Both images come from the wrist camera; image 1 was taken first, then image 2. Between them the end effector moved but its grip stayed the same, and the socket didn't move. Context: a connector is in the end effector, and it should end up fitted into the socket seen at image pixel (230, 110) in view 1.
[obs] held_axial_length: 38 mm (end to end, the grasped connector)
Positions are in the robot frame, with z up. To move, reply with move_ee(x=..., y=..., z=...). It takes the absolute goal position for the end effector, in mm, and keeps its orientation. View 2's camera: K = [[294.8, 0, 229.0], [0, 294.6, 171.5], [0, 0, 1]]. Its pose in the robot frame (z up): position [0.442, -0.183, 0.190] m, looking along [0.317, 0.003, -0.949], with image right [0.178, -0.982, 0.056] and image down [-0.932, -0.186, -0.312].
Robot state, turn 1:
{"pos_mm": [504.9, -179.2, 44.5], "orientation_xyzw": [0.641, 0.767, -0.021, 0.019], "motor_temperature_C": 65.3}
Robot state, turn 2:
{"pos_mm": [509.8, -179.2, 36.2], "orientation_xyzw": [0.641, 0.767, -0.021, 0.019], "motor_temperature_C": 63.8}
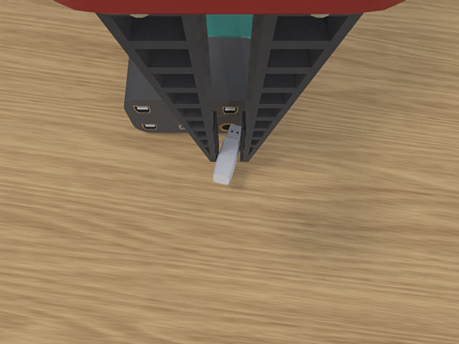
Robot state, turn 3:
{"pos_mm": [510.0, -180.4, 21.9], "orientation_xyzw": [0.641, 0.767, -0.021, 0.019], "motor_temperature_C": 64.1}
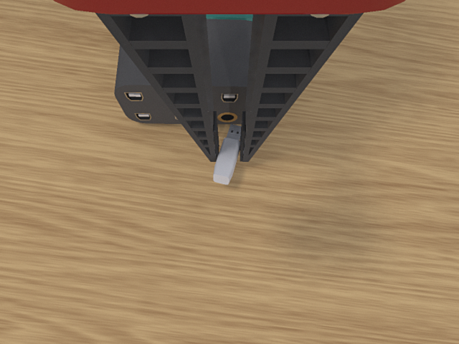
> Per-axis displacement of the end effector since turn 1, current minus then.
[5.1, -1.2, -22.6]
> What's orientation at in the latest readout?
[0.641, 0.767, -0.021, 0.019]
